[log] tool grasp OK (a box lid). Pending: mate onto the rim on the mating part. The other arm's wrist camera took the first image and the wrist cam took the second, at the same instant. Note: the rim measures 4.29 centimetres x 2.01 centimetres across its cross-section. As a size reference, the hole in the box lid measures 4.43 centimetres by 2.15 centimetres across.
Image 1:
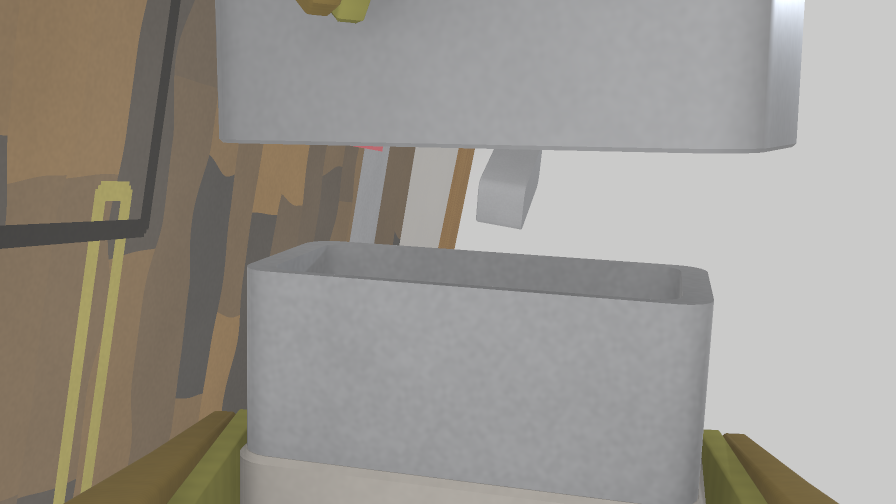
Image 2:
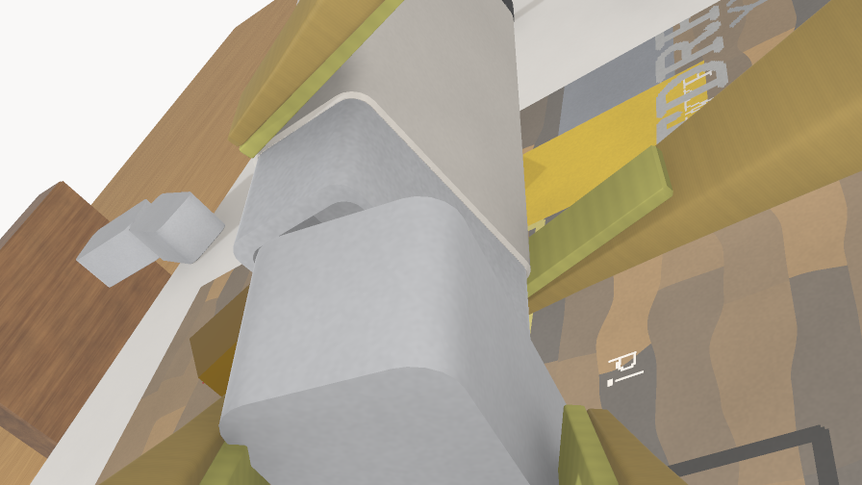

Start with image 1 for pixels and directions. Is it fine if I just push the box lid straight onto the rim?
No. Roll the box lid 14.3° counterclockwise, as seen from its rear end. Shift the box lid 1 mm left and 9 mm away from the camera. Then slide it straight on.

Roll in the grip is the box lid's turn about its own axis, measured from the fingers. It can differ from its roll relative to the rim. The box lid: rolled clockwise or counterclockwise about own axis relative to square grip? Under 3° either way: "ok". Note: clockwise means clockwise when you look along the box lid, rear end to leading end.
counterclockwise
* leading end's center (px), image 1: (498, 144)
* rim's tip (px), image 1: (483, 268)
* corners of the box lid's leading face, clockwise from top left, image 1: (195, 142), (348, 137), (803, 145), (755, 154)
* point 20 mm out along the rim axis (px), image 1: (492, 59)
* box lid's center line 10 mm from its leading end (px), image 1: (500, 24)
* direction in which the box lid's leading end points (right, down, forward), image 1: [-0.01, 0.99, 0.14]
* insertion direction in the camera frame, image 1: [-0.03, 0.99, 0.16]
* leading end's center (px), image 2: (428, 347)
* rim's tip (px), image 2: (390, 310)
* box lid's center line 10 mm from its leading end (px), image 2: (426, 418)
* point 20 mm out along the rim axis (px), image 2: (379, 435)
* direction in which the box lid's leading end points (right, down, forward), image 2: [0.02, -0.71, 0.70]
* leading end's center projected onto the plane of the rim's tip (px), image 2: (431, 272)
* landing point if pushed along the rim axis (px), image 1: (492, 286)
